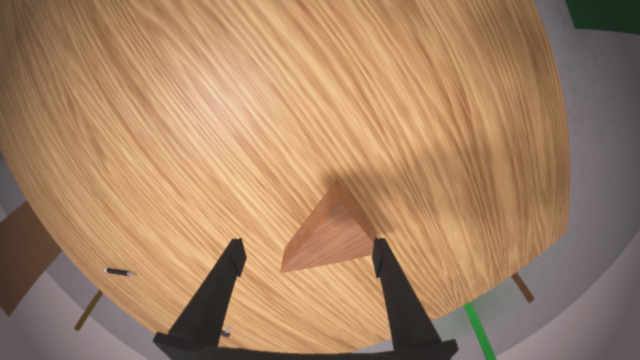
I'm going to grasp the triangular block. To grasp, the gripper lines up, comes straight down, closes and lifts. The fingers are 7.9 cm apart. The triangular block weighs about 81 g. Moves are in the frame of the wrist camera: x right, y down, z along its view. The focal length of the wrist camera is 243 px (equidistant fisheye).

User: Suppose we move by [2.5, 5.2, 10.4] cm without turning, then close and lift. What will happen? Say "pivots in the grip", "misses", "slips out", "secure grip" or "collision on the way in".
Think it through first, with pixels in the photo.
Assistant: Open fingertips: [299, 268] and [373, 266]
Their height above the table: 2.5 cm
Way in: clear.
Between the pads: nothing. They close 0.4 cm to the side of it.
Answer: misses

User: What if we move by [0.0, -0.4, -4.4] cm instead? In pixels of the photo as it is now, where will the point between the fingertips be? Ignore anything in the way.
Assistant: [302, 268]

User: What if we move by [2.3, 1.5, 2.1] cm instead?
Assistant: [342, 261]

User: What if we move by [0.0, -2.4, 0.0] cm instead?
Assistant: [307, 210]

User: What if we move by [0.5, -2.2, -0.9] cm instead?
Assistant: [315, 215]

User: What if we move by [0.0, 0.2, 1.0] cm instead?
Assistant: [308, 247]

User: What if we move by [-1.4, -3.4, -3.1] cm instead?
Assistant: [272, 196]

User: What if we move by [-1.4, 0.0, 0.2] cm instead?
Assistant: [284, 248]

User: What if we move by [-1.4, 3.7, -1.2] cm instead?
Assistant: [284, 311]
